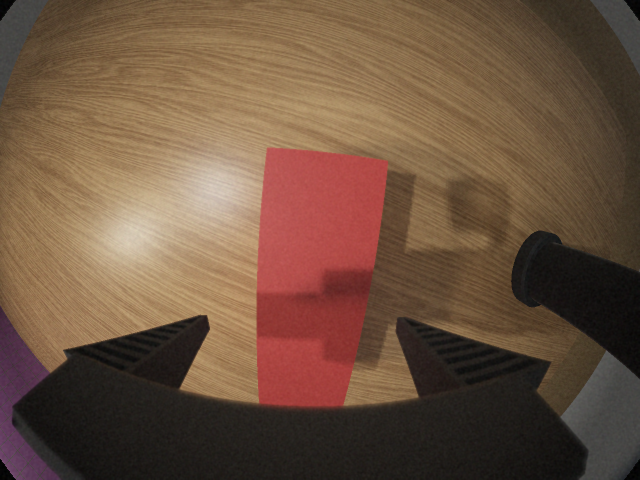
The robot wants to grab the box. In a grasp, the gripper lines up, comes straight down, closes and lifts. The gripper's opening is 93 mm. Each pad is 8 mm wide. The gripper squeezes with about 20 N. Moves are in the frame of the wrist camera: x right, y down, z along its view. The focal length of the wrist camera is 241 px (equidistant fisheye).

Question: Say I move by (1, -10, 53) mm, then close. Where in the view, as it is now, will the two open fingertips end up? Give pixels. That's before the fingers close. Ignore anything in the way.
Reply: (241, 284) and (375, 284)

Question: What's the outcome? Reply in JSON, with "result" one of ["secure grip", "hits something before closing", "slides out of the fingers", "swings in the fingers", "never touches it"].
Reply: {"result": "secure grip"}

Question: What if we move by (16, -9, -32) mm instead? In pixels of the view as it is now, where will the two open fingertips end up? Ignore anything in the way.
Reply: (208, 331) and (462, 326)

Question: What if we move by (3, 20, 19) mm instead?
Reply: (230, 344) and (389, 345)
